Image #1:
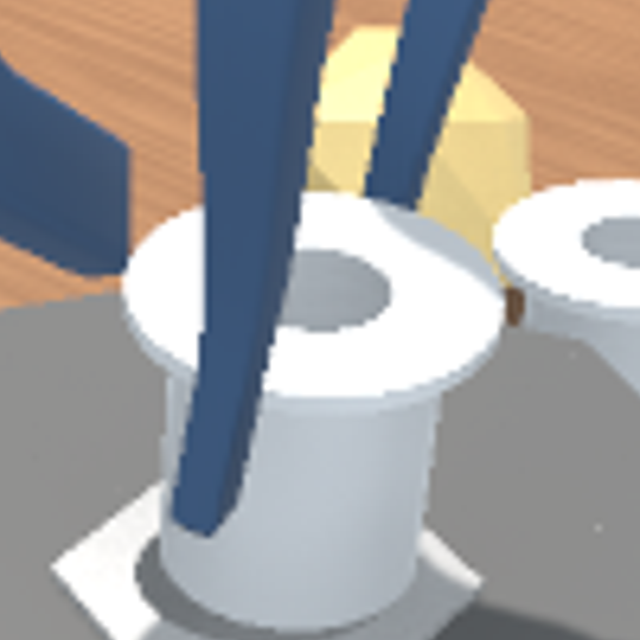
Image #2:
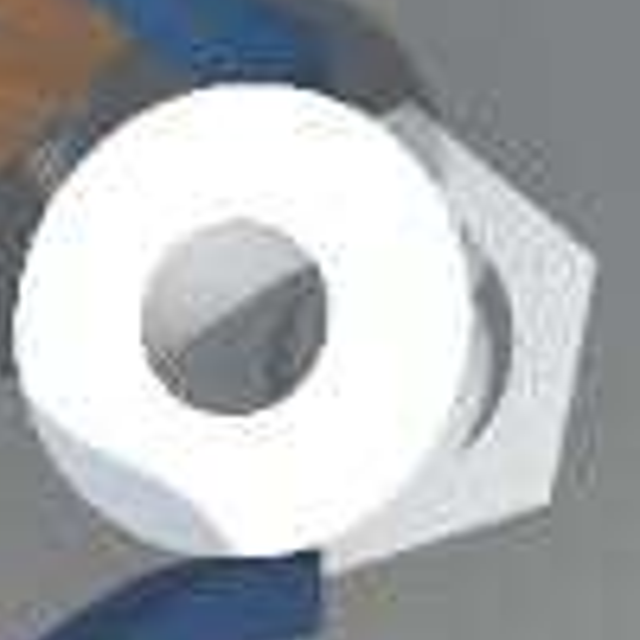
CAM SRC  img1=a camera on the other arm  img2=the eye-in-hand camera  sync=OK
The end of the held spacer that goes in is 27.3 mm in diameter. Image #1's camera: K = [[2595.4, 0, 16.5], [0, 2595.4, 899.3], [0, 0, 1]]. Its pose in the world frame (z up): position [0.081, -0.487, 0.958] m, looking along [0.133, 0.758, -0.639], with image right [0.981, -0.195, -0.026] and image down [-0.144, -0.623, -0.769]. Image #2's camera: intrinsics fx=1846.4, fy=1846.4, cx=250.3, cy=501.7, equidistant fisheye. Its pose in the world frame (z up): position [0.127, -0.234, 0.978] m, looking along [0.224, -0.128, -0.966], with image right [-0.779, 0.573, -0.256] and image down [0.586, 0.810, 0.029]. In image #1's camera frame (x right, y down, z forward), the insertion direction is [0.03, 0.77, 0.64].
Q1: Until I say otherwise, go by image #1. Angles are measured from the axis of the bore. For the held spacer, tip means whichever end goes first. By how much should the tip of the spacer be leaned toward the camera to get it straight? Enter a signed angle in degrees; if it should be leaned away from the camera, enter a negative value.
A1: 5.0°
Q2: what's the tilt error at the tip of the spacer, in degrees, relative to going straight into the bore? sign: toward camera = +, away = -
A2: -5.0°
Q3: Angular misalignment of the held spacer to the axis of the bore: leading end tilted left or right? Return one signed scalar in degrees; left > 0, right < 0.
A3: 2.4
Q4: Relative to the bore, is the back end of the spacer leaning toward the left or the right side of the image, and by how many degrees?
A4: Toward the right side, 2.4 degrees
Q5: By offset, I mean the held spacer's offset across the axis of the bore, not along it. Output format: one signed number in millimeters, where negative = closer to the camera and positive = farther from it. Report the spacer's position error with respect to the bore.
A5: 2
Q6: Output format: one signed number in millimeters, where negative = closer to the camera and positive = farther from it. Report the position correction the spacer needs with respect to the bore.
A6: -2
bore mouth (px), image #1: [265, 573]
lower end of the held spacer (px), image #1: [287, 548]
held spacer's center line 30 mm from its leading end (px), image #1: [312, 301]
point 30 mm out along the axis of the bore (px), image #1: [275, 314]
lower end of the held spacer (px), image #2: [345, 362]
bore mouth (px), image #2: [366, 340]
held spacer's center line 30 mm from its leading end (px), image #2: [239, 319]
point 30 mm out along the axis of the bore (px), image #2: [291, 318]
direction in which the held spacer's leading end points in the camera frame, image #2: [0.32, 0.04, 0.95]
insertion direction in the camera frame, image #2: [0.26, -0.03, 0.97]
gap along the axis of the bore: 2 mm
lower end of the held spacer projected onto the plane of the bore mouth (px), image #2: [349, 363]
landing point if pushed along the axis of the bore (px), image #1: [286, 566]
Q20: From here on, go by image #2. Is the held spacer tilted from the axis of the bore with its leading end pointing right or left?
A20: right
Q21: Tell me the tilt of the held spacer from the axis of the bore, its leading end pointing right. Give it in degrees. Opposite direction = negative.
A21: 3.9
